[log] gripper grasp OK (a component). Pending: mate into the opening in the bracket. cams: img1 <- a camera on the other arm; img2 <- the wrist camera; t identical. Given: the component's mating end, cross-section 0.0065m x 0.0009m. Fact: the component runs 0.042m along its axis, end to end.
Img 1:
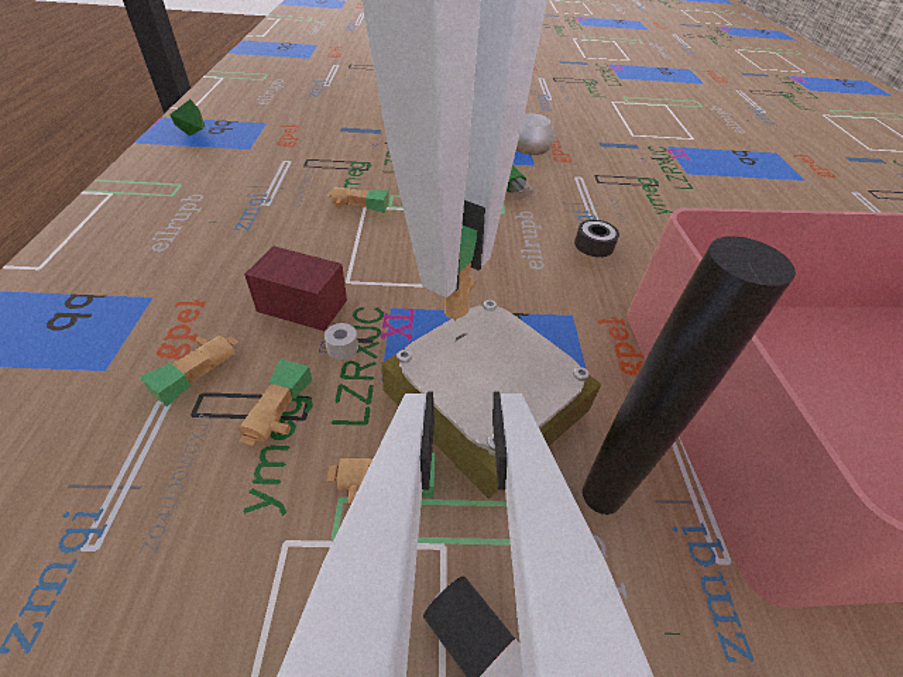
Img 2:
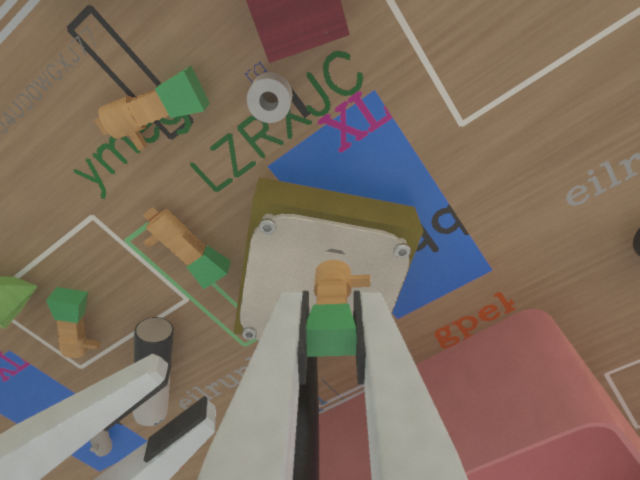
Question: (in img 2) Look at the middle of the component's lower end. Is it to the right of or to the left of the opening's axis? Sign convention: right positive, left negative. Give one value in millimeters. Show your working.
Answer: Leading end at x=333, y=264, opening at x=336, y=251
Gap along the axis ≈ 12.0 mm
Pushed straight in, it lands at x=332, y=246
Its miss has a component of 3.0 px left
Scale that way ≈ 2.55 px/mm
Offset = 3.0 / 2.55 = 1.2 mm
=> -1.2
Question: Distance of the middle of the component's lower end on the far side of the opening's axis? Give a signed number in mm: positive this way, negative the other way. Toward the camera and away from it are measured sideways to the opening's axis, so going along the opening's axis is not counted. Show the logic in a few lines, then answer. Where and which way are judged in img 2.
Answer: Img 2: leading end at x=333, y=264, opening at x=336, y=251
Img 1: leading end at x=457, y=317, opening at x=460, y=336
Let g be the gap along the axis, d the offset away from img 2's camera, and s the offset to the right in img 2
s ≈ -1.2 mm
In img 2 it looks 4.8 mm out along the axis: 0.56 g + 0.83 d = 4.8
In img 1 it looks 8.3 mm out along the axis: 0.7 g - 0.34 d + 0.63 s = 8.3
Solving: g = 11.9 mm, d = -2.2 mm
=> -2.2
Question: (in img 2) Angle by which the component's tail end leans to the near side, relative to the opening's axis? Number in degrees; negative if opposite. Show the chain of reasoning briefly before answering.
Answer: If it were straight, the component would be seen about 35° from end-on
It's seen about 32° from end-on
Its tail end leans 35 - 32 = 3° to the near side, so its leading end points to the far side
=> 3
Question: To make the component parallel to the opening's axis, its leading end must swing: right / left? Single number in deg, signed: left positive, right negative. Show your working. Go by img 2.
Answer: Leading end at x=333, y=264
30 mm back along its center line: x=331, y=315
If it were straight, that would be at x=335, y=320
The difference has a component of 3.2 px left
At about 3.21 px/mm, that's 3.2 / 3.21 = 1.0 mm
Its tail end leans asin(1.0 / 30) = 2° that way, so its leading end points right
=> 2
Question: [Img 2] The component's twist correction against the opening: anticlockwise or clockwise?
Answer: The twist correction is clockwise.
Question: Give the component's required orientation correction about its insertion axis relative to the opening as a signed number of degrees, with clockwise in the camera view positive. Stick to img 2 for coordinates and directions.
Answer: 16°
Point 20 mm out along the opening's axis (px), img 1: x=464, y=304
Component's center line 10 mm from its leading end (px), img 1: x=457, y=300
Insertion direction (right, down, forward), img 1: [-0.06, 0.69, 0.72]
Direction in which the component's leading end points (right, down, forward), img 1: [0.01, 0.69, 0.72]
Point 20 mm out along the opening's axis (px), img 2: x=337, y=282
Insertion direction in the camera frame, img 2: [0.01, -0.53, 0.85]
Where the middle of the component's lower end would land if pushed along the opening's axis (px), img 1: x=455, y=336
